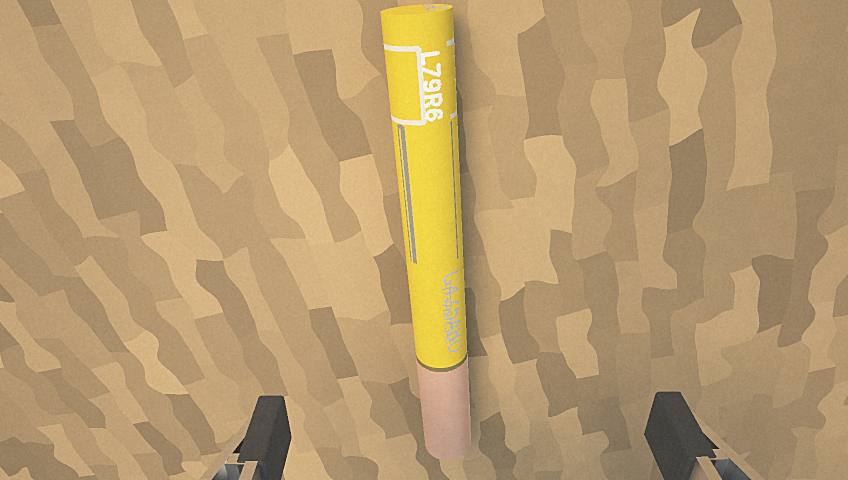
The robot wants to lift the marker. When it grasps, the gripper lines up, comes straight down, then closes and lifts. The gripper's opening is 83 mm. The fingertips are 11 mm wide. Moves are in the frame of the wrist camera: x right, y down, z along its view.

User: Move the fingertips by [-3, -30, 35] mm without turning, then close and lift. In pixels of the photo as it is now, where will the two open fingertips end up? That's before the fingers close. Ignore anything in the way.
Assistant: [309, 276] and [590, 273]

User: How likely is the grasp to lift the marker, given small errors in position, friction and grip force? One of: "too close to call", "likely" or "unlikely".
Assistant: likely
